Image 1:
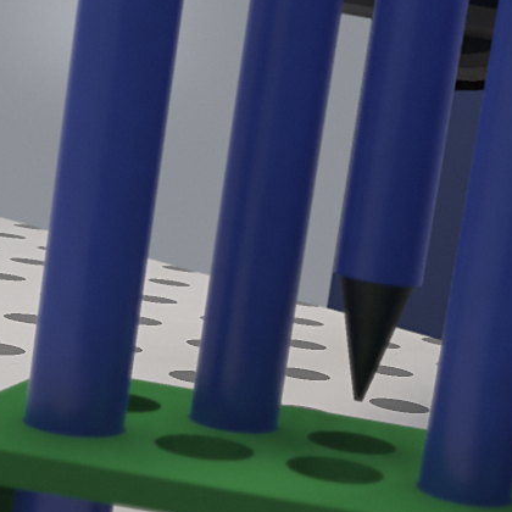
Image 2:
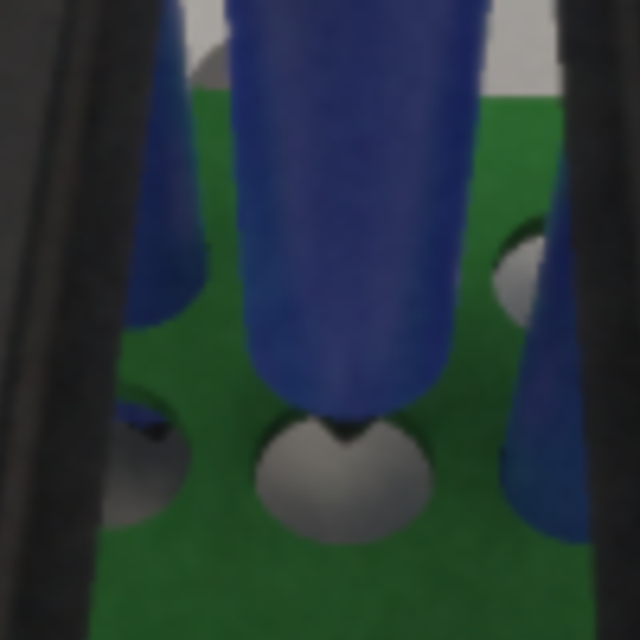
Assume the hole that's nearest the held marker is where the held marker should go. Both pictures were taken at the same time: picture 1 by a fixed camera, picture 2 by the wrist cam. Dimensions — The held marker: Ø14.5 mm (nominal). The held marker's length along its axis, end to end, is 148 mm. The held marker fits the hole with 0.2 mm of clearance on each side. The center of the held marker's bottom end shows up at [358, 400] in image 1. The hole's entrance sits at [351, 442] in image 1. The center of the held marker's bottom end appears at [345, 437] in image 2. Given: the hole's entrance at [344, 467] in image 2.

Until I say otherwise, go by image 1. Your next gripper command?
It's lined up and straight, so slide it straight in.
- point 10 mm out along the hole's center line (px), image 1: [361, 383]
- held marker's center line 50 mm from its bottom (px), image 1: [406, 97]
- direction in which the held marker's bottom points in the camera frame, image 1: [-0.17, 0.98, 0.13]
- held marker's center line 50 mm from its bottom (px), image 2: [354, 124]
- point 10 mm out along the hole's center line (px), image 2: [345, 423]
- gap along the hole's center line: 7.1 mm
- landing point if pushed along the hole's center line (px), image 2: [345, 468]
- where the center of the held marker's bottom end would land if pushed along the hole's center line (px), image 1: [351, 442]
